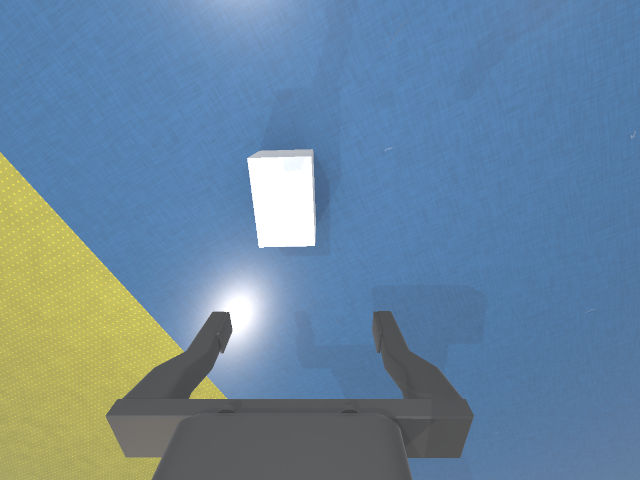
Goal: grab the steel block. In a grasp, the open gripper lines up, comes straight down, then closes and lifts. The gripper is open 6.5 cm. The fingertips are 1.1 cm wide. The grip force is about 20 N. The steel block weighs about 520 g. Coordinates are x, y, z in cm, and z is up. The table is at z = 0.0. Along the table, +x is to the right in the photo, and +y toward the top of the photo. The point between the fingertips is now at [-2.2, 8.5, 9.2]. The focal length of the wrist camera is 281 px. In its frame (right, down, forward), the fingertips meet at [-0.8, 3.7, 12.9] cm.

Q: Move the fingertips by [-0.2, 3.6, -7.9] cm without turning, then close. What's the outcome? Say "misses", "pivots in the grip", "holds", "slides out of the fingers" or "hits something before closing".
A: holds

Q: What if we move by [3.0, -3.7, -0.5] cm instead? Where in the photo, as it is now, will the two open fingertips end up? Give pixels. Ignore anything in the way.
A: [300, 370] and [423, 369]

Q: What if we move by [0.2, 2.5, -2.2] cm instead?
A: [242, 250] and [373, 249]

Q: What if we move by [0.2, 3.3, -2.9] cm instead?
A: [243, 231] and [371, 230]

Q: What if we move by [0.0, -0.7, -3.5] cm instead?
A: [250, 290] and [361, 290]

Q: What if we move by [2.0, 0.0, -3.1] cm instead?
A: [283, 284] and [399, 283]

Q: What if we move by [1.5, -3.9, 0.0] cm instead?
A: [270, 381] and [396, 381]

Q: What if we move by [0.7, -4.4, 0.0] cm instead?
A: [255, 388] and [379, 388]

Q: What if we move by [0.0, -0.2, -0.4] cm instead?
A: [234, 319] and [370, 319]
